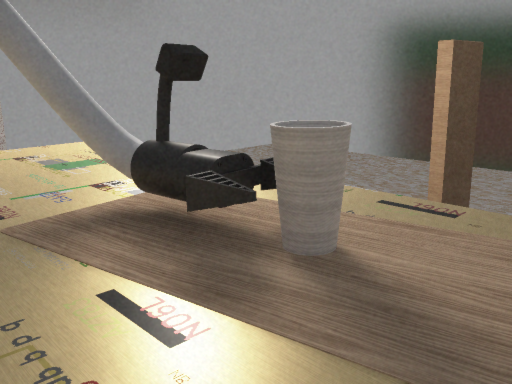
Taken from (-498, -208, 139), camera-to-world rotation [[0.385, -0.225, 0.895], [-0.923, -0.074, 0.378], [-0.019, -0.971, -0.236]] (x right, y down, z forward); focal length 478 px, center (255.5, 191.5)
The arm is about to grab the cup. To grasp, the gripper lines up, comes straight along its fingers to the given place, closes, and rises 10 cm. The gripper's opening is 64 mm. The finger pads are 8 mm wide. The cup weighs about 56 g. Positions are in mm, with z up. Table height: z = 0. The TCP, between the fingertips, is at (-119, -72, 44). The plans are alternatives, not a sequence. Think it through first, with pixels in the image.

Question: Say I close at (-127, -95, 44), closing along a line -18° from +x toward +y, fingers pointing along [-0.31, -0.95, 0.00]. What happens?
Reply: Open fingertips: (281, 200) and (325, 185)
Their height above the table: 44 mm
Way in: clear.
The fingers overlap it by 19 mm from their tips.
Width at the pads: 49 mm
Once gripped, the pads press on it about 20° from head-on.
Weight: about 56 g
Center of mass: (309, 188)
The pads can hold that.
Answer: It's held firmly, and lifts cleanly.

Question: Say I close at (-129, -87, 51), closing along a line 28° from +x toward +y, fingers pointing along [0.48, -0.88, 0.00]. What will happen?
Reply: Open fingertips: (288, 176) and (301, 192)
Their height above the table: 51 mm
Way in: a finger hits the cup at (294, 188).
Answer: A finger hits the cup on the way in.
